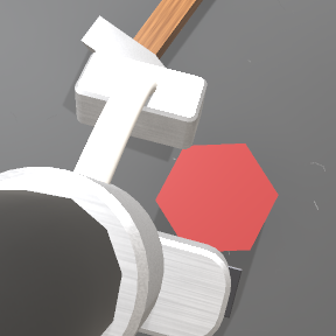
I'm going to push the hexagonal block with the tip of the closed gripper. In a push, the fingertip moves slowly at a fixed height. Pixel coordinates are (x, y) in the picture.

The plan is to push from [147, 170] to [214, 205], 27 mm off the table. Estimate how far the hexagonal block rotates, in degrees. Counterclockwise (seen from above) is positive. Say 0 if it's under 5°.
16
